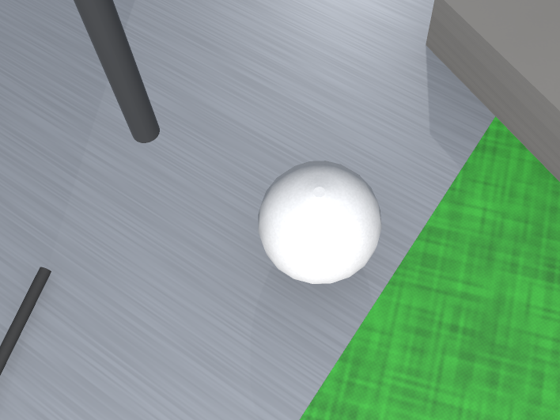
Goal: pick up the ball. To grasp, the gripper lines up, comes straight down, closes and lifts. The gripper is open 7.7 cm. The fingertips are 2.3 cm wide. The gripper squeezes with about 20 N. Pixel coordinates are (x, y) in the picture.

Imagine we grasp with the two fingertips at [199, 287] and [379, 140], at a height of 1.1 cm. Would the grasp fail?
No.
